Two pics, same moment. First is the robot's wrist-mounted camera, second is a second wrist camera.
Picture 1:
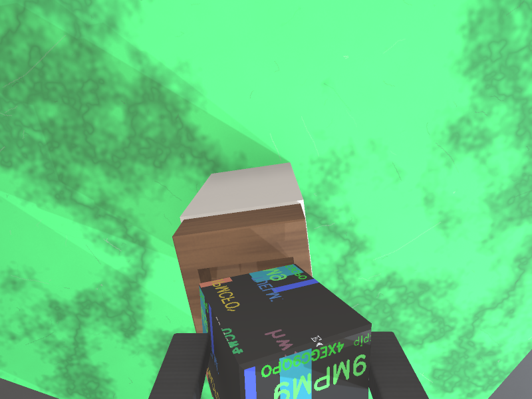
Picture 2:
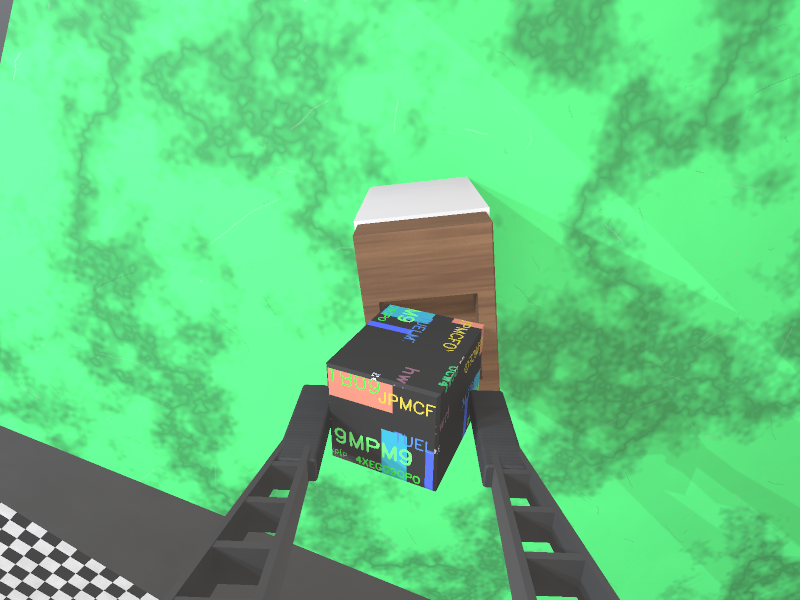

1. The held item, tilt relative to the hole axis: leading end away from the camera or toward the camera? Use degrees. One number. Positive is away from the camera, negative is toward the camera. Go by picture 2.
-2
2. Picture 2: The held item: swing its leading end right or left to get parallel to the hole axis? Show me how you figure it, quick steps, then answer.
Leading end at (433, 356)
30 mm back along its center line: (397, 405)
If it were straight, that would be at (437, 404)
The difference has a component of 40.1 px left
At about 3.35 px/mm, that's 40.1 / 3.35 = 12.0 mm
Its rear end leans asin(12.0 / 30) = 24° that way, so its leading end points right
So: left
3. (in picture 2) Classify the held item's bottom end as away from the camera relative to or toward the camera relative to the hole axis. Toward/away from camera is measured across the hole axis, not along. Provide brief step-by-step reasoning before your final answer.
Picture 2: leading end at (433, 356), hole at (432, 342)
Picture 1: leading end at (251, 317), hole at (252, 304)
Let g be the gap along the axis, d the offset away from picture 2's camera, and s the offset to the right in picture 2
s ≈ 0.1 mm
In picture 2 it looks 5.0 mm out along the axis: 0.45 g + 0.89 d = 5.0
In picture 1 it looks 4.4 mm out along the axis: 0.57 g - 0.8 d + 0.17 s = 4.4
Solving: g = 9.1 mm, d = 1.0 mm
So: away
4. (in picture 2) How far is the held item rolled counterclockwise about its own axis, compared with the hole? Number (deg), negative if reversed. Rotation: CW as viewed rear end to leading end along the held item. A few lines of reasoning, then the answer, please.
Across its leading end, its midline runs from (391, 345) to (478, 367)
Matched to the hole, that would run from (391, 351) to (478, 361)
So it's rolled about 8° clockwise
So: -8
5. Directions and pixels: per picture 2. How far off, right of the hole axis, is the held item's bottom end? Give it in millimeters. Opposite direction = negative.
0.1
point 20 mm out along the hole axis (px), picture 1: (250, 341)
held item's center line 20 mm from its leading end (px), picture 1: (274, 352)
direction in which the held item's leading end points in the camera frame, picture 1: [-0.39, -0.19, 0.90]
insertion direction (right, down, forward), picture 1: [0.00, -0.29, 0.96]
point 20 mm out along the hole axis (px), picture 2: (434, 369)
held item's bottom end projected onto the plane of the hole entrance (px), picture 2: (432, 344)
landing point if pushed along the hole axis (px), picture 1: (252, 302)
